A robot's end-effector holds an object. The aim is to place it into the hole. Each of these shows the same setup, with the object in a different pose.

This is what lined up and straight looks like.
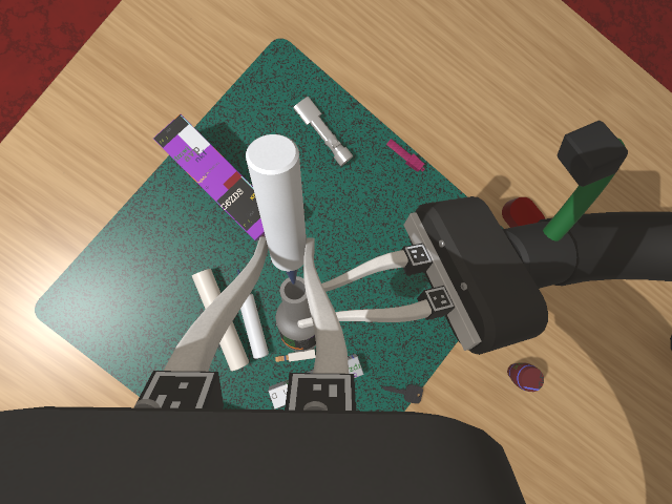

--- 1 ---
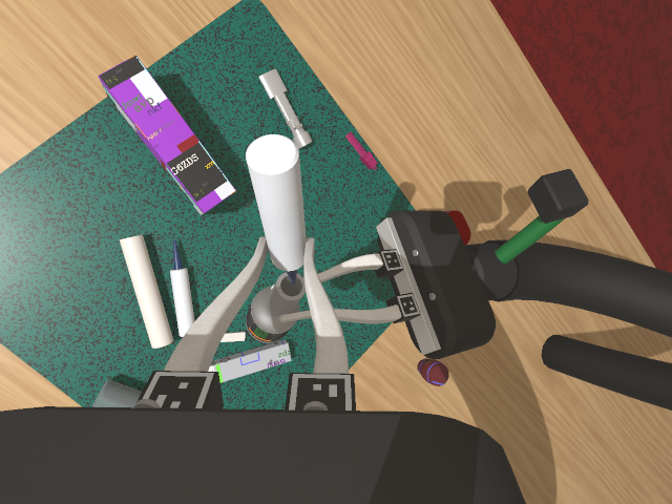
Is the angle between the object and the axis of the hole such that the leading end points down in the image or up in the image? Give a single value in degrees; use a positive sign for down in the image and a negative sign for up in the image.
3
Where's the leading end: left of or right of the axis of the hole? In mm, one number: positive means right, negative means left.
1

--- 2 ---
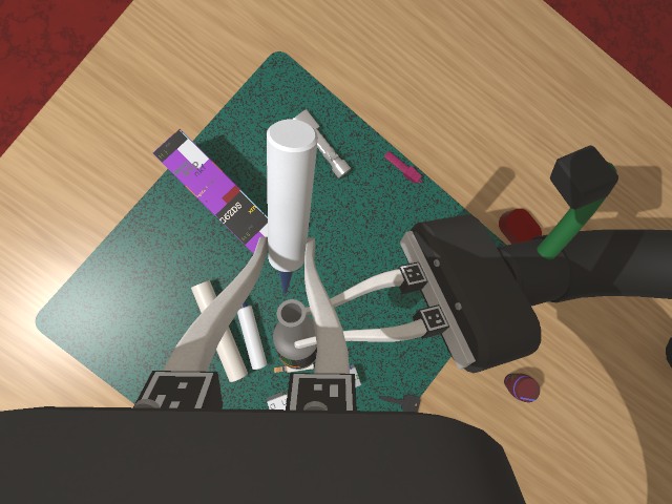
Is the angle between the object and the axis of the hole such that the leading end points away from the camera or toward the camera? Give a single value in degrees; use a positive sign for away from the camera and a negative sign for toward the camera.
-7
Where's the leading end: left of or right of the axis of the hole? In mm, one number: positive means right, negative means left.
-1

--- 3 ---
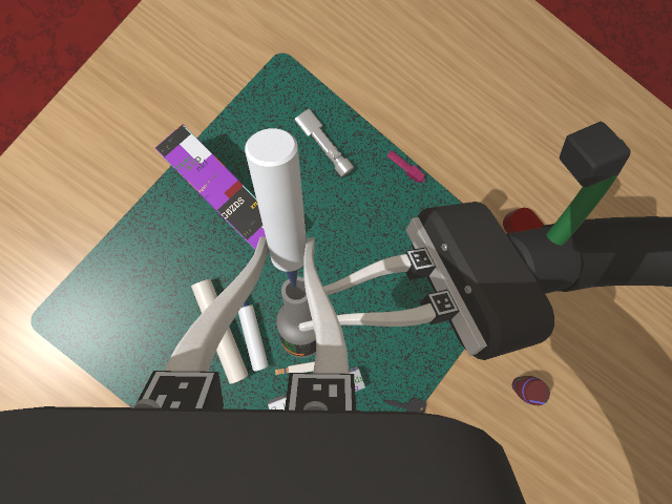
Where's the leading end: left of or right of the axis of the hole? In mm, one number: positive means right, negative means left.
-1

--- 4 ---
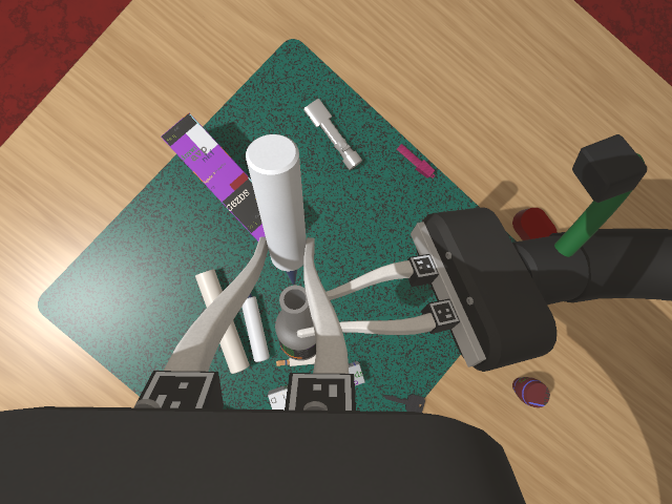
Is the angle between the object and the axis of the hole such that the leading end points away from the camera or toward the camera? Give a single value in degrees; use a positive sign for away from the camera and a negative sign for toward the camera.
0

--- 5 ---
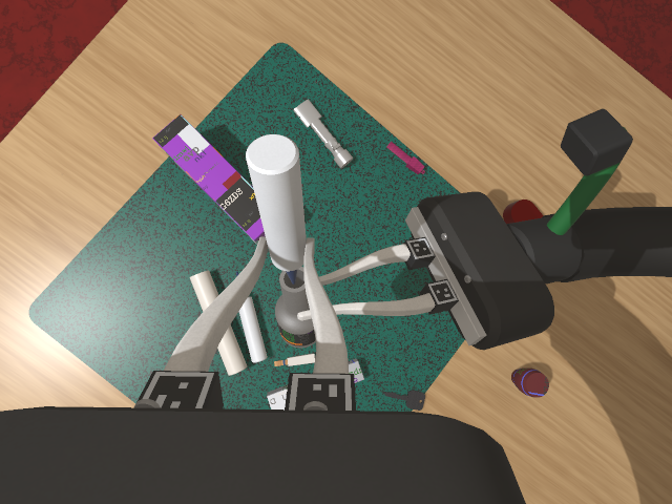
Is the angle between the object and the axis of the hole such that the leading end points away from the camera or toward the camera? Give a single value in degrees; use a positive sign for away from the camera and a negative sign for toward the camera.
2
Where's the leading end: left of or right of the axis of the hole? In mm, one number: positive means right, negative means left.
-1

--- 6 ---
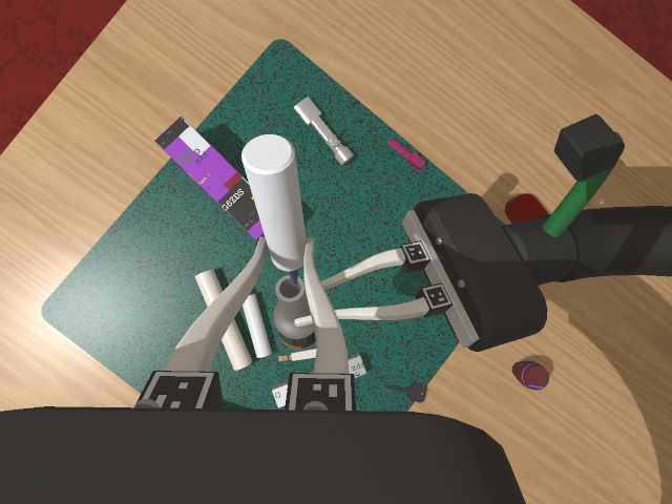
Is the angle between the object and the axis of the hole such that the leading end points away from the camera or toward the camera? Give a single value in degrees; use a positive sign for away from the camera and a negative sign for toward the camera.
0
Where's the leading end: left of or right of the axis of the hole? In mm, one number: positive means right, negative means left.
4

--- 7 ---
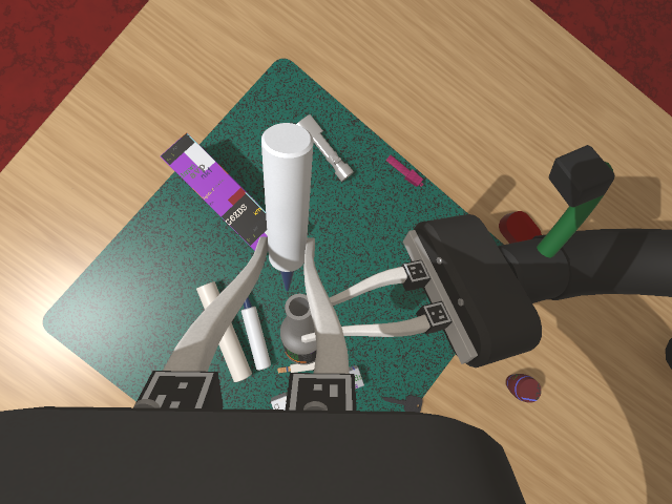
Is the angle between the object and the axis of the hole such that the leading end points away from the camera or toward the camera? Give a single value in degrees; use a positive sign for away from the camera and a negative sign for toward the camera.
-4
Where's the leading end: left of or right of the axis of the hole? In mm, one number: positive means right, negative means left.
-5
